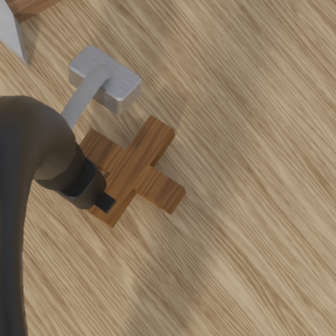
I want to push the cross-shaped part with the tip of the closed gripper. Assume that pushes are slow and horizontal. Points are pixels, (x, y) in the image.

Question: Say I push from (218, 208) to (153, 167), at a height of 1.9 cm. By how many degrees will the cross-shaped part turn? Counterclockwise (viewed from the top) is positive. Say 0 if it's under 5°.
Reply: 12
